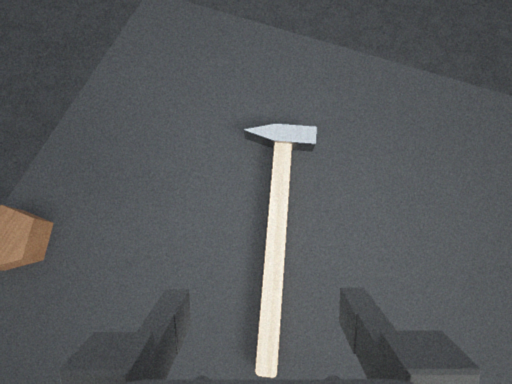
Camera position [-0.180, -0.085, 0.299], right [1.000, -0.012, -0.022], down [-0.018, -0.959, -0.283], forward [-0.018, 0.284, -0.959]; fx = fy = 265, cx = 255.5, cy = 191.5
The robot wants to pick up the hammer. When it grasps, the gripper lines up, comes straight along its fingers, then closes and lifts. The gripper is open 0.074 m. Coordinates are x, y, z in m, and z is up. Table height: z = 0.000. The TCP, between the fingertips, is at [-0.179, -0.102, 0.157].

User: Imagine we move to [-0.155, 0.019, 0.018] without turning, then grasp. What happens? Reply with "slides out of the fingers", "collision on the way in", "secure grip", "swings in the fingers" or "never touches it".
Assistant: secure grip

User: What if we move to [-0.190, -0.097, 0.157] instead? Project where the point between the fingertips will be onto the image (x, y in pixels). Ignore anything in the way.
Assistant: [243, 296]

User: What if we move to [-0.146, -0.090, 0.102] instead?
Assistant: [311, 277]

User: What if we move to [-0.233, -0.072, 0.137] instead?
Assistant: [174, 249]

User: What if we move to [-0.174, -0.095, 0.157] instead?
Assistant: [275, 290]

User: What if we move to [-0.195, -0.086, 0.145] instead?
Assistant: [235, 272]

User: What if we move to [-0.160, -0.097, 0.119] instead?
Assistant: [294, 289]

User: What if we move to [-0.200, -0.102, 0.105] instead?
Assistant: [234, 296]
